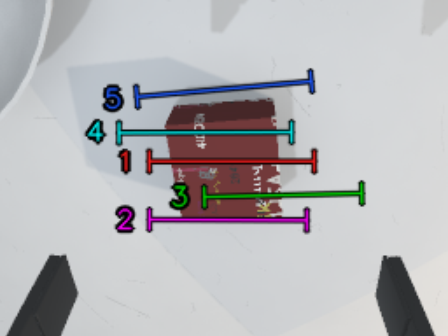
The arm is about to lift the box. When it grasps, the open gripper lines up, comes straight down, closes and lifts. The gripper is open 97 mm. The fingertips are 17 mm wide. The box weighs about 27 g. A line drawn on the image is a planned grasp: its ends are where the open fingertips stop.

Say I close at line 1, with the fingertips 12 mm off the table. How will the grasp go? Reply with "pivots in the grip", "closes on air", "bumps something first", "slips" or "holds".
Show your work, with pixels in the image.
Open fingertips: (149, 161) and (314, 161)
Way in: clear.
The fingers overlap it by 18 mm from their tips.
Width at the pads: 59 mm
Once gripped, the pads press on it head-on.
Weight: about 27 g
Center of mass: (227, 161), 2 mm horizontally from the middle of where it's gripped
The pads can hold that.
Answer: holds
